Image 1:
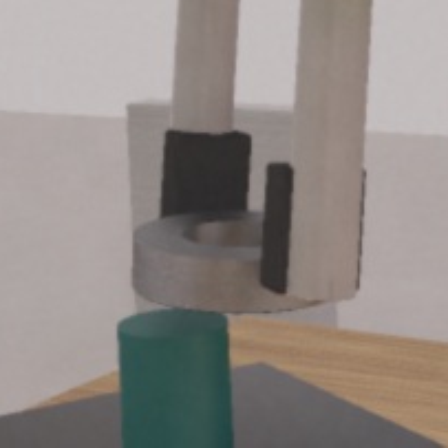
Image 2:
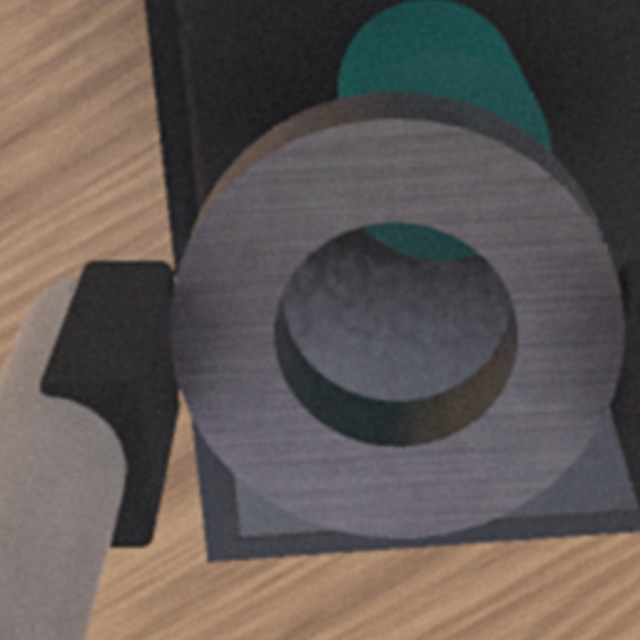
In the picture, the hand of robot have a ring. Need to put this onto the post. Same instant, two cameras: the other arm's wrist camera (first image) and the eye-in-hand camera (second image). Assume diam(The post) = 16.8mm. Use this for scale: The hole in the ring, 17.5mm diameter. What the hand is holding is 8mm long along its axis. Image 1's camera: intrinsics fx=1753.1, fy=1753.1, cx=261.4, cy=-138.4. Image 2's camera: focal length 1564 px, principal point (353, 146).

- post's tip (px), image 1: (172, 322)
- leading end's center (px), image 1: (239, 285)
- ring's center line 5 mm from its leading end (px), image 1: (239, 252)
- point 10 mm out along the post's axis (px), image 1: (169, 256)
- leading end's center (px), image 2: (396, 296)
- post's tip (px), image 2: (443, 158)
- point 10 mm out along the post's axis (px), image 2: (451, 193)
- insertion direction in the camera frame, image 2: [0.00, -0.25, 0.97]
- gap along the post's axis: 5.0 mm
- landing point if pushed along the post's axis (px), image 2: (395, 275)
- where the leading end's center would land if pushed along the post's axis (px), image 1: (240, 318)
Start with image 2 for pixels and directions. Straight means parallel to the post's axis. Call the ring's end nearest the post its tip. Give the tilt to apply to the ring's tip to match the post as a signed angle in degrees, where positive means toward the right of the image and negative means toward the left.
-2°
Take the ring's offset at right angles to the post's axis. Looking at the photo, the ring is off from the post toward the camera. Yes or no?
No
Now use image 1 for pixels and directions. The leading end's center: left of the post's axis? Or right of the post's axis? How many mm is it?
10.3 mm right
